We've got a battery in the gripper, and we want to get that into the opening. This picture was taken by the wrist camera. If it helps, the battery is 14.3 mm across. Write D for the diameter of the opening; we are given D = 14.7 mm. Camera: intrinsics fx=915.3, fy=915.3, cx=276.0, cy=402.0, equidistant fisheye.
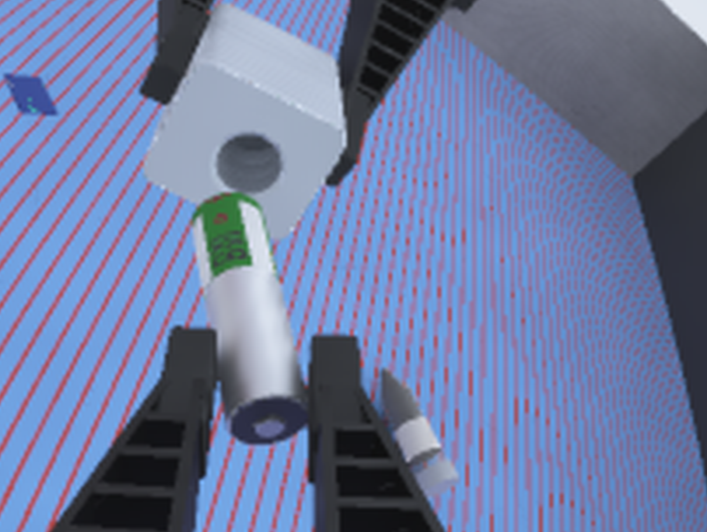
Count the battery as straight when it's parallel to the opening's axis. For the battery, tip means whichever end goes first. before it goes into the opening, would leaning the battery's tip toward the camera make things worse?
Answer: yes
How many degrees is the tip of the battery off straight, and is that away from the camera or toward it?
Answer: 13°, toward the camera
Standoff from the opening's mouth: 0.025 m
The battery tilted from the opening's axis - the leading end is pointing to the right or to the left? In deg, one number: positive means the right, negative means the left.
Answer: -13
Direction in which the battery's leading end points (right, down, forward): [-0.17, -0.80, 0.58]
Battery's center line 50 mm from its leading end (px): (269, 422)
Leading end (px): (226, 218)
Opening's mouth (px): (248, 167)
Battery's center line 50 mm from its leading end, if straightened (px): (206, 369)
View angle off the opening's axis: 24°
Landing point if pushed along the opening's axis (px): (234, 166)
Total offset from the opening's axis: 0.003 m
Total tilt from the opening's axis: 19°
